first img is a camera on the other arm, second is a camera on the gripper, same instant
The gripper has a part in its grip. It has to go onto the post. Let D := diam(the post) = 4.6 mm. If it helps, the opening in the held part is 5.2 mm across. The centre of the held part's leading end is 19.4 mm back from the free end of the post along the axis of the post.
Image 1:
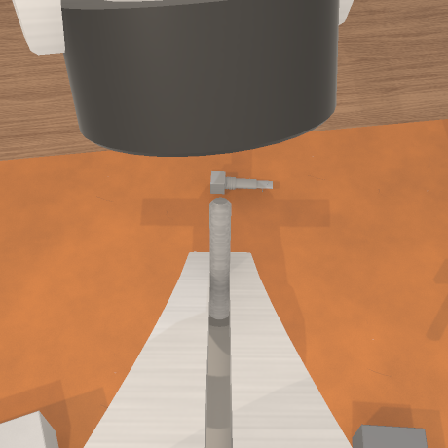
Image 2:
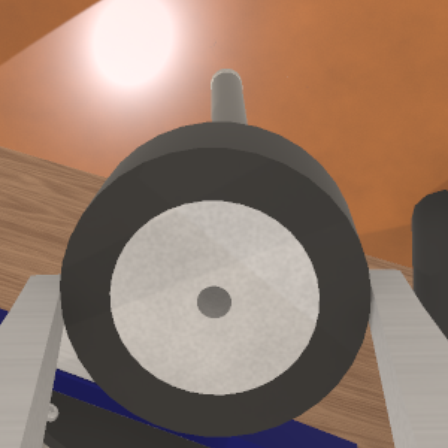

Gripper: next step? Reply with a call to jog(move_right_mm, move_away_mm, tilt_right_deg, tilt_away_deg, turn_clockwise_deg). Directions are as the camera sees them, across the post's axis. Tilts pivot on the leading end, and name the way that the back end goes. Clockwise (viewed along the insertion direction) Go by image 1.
jog(2.6, 2.3, 5, -3, 0)
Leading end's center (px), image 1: (207, 113)
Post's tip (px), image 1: (220, 200)
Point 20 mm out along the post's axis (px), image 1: (221, 106)
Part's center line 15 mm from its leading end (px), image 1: (199, 26)
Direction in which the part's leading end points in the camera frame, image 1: [0.08, 0.86, 0.51]
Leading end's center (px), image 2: (220, 256)
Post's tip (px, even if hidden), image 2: (236, 210)
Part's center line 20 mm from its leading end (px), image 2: (214, 300)
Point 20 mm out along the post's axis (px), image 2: (239, 252)
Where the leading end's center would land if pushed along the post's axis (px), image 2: (219, 215)
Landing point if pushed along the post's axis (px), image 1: (207, 205)
